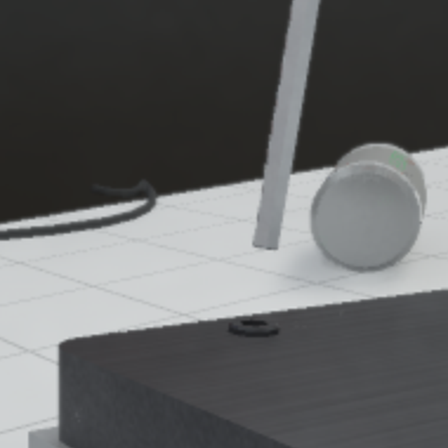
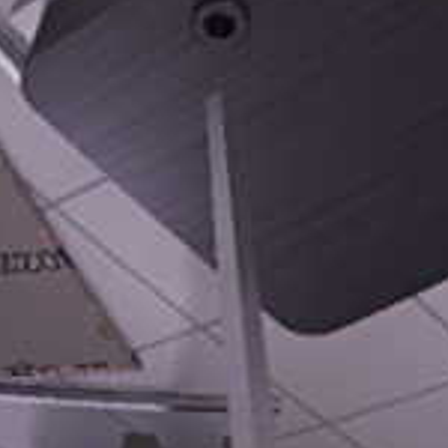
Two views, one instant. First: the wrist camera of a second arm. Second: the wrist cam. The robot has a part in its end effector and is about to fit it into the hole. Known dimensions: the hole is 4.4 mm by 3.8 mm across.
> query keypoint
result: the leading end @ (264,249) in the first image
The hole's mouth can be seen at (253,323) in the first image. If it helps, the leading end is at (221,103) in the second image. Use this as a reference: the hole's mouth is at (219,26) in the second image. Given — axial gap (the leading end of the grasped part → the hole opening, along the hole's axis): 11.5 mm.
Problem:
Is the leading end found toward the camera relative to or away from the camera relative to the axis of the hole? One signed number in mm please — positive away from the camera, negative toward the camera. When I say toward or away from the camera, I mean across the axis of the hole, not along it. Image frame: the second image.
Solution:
3

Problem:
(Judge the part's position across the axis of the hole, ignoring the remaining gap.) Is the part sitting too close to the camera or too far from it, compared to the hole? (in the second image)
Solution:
Too far

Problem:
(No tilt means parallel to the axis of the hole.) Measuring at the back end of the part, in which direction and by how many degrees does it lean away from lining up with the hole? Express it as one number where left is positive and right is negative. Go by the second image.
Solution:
-6°

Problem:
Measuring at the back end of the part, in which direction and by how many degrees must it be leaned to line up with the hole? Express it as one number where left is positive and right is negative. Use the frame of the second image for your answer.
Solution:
+6°

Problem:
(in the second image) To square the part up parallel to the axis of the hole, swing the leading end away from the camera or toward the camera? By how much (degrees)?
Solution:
Toward, 10°

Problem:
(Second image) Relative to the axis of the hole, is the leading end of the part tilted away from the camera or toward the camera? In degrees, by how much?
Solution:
Away, 10°

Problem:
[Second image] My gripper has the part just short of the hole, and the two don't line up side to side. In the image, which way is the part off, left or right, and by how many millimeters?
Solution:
Right, 1 mm

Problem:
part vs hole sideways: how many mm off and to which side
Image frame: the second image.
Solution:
1 mm, right
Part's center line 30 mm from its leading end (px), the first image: (299,37)
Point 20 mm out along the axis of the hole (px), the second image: (204,132)
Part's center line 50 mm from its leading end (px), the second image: (252,414)
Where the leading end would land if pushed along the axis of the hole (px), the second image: (229,44)
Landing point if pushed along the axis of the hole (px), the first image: (261,327)
